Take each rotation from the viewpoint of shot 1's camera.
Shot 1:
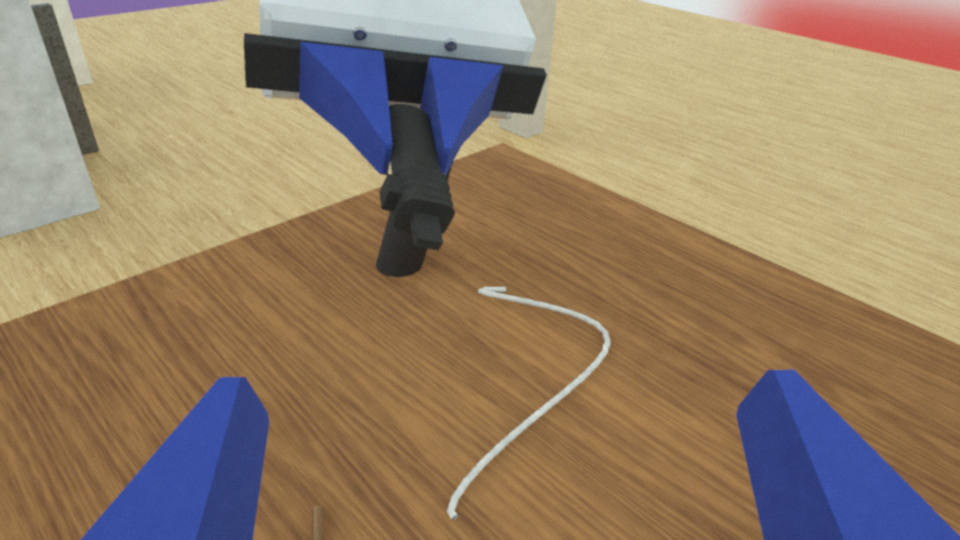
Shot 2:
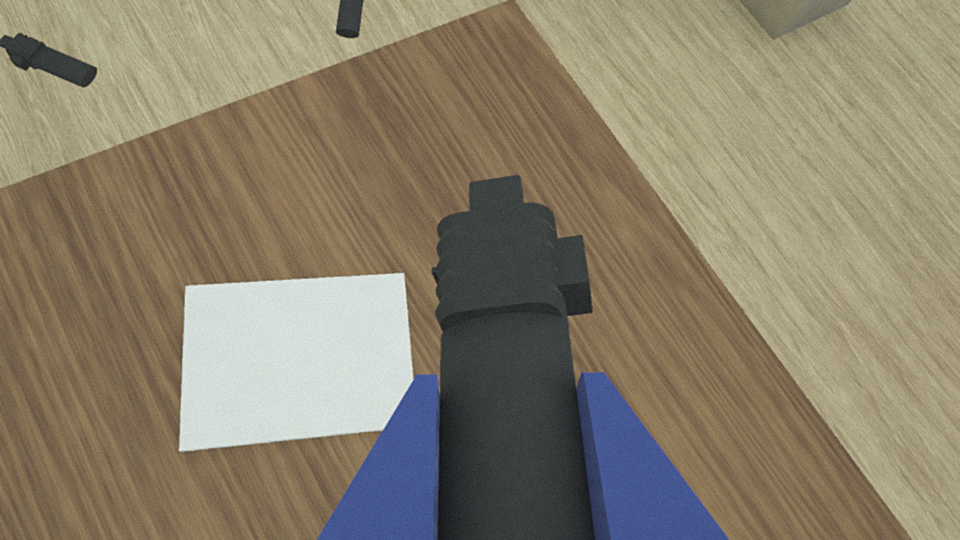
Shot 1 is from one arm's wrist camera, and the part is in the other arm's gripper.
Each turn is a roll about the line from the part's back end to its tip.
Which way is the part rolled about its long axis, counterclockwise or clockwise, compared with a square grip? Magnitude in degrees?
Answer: 12 deg clockwise
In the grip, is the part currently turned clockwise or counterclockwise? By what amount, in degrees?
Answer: 12 deg clockwise
